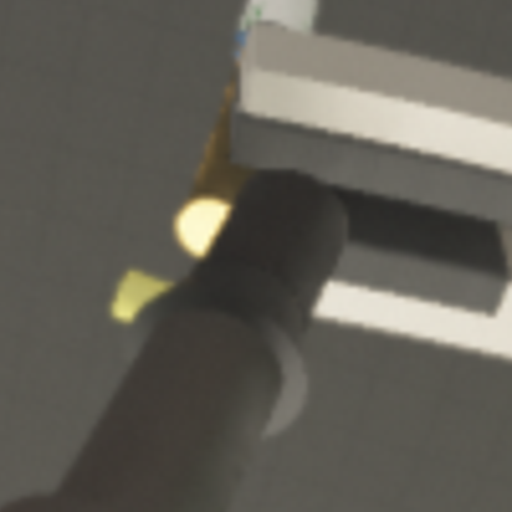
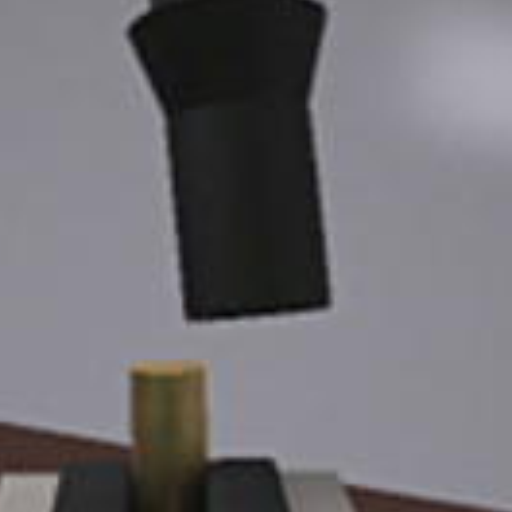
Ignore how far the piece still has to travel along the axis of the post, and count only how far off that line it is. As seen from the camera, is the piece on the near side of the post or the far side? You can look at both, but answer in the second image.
near
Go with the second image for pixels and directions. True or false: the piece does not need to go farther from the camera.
False
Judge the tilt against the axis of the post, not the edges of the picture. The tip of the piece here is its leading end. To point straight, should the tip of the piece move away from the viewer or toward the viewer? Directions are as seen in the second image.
away
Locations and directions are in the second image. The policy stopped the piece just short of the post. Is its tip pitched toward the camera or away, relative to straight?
Its tip is pitched toward the camera.
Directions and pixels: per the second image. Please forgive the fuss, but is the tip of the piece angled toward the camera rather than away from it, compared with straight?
Yes
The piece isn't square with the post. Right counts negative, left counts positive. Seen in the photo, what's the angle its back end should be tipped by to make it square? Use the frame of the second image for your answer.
-5.2°
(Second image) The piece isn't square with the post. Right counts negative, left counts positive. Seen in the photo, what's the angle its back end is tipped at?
5.2°
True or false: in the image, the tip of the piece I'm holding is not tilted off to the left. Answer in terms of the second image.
True
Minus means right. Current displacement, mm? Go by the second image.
-9.3 mm
